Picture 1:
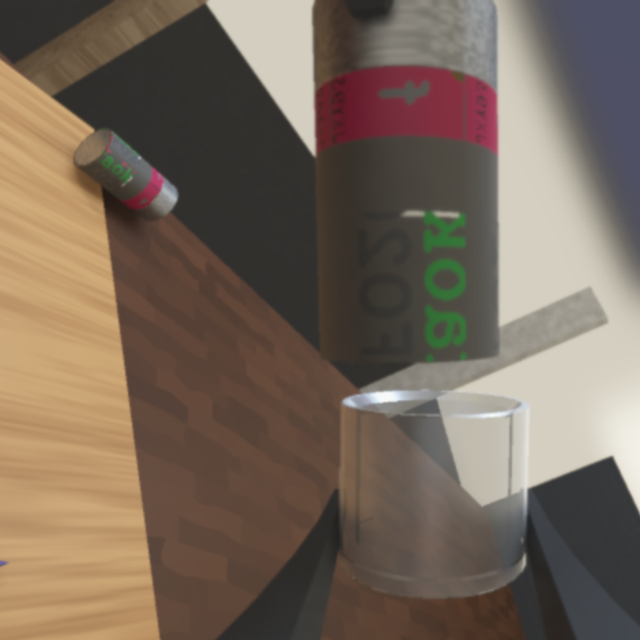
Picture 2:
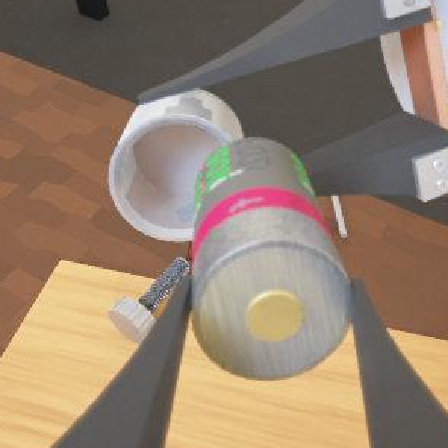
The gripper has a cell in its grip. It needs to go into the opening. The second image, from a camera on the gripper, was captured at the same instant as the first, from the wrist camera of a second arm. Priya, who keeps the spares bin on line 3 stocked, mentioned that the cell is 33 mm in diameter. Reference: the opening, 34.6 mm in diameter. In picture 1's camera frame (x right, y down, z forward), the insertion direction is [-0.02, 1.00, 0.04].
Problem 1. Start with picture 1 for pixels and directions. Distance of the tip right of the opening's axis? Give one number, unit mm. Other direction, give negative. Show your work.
Tip at [410, 356], opening at [435, 401]
Gap along the axis ≈ 11.2 mm
Pushed straight in, it lands at [409, 416]
Its miss has a component of 25.1 px left
Scale that way ≈ 4.88 px/mm
Offset = 25.1 / 4.88 = 5.1 mm
=> -5.1

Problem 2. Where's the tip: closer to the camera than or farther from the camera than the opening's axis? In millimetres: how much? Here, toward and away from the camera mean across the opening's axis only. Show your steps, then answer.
Picture 1: tip at [410, 356], opening at [435, 401]
Picture 2: tip at [251, 190], opening at [178, 180]
Let g be the gap along the axis, d the offset away from picture 1's camera, and s the offset to the right in picture 1
s ≈ -5.1 mm
In picture 1 it looks 8.2 mm out along the axis: 0.99 g + 0.13 d = 8.2
In picture 2 it looks 21.3 mm across the axis (right is positive): -0.9 d - 0.44 s = 21.3
Solving: g = 11.1 mm, d = -21.2 mm
=> 21.2 mm closer

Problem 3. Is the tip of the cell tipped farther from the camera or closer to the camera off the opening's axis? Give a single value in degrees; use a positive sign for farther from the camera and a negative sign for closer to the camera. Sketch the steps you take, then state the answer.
If it were straight, the cell would be seen about 87° from end-on
It's seen about 85° from end-on
Its tail end leans 87 - 85 = 2° closer to the camera, so its tip points farther from the camera
=> 2

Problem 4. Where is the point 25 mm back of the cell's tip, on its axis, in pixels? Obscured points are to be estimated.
[408, 220]

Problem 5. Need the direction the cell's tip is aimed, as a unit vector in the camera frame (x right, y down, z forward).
[0.01, 1.00, 0.06]

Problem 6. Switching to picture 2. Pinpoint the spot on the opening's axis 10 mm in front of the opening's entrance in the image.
[176, 193]

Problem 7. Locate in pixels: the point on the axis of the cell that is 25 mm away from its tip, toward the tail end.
[259, 230]

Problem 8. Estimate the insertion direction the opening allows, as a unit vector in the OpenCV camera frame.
[-0.10, -0.28, 0.96]

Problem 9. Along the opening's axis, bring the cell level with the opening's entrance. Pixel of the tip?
[250, 176]

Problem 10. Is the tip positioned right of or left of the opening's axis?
Right

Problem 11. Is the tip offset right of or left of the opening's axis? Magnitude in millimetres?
21.7 mm right
